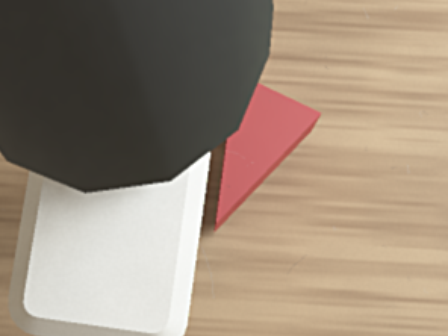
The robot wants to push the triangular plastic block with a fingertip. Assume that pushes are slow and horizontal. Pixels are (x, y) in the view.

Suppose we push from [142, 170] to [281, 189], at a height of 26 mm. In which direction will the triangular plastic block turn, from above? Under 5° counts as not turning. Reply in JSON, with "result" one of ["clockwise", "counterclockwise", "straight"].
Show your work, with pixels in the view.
In the view, it goes mostly right.
The center of mass is at [255, 144].
The push's line passes below the center of mass.
Pushing right, below the center of mass, turns it counterclockwise.
Answer: {"result": "counterclockwise"}
